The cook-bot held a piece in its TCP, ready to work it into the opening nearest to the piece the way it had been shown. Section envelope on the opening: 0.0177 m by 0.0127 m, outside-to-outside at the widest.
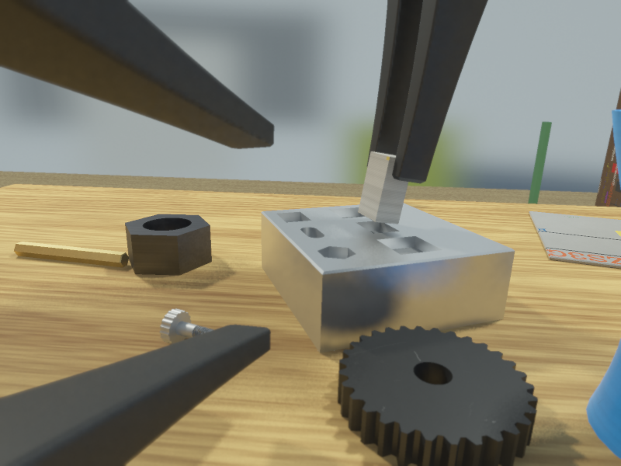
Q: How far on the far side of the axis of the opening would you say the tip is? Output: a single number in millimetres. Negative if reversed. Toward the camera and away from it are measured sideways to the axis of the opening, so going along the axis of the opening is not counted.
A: -0.1

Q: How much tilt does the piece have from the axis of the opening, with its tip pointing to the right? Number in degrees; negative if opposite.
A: -8

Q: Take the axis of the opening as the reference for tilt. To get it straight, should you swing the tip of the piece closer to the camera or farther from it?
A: farther

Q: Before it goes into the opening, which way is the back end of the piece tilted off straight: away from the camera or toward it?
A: The back end is tilted 5° away from the camera.

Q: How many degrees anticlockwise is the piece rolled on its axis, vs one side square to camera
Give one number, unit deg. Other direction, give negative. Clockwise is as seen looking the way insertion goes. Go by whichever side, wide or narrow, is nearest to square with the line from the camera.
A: 31

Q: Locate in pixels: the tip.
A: (377, 218)

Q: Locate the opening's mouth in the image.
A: (376, 226)

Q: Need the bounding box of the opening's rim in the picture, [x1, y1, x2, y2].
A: [355, 220, 399, 233]

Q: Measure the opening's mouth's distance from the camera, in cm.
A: 19.5 cm

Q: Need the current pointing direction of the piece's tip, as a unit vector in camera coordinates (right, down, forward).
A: [-0.18, 0.96, 0.23]

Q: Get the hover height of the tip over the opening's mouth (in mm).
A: 3.8 mm

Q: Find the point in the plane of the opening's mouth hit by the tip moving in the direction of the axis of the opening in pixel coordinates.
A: (376, 226)

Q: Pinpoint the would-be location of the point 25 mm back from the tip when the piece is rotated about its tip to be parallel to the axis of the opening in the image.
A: (381, 161)

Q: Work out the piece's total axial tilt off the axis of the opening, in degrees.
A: 10°
